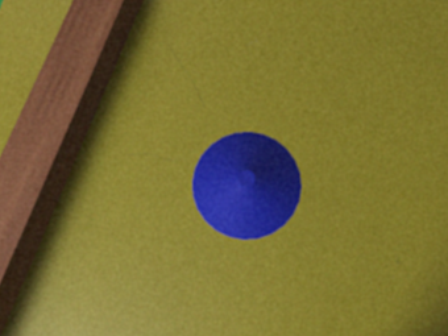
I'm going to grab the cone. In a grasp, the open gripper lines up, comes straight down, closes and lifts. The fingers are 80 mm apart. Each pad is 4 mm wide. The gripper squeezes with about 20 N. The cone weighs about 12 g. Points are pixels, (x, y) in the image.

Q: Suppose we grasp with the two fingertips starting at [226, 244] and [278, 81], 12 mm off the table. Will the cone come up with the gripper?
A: No
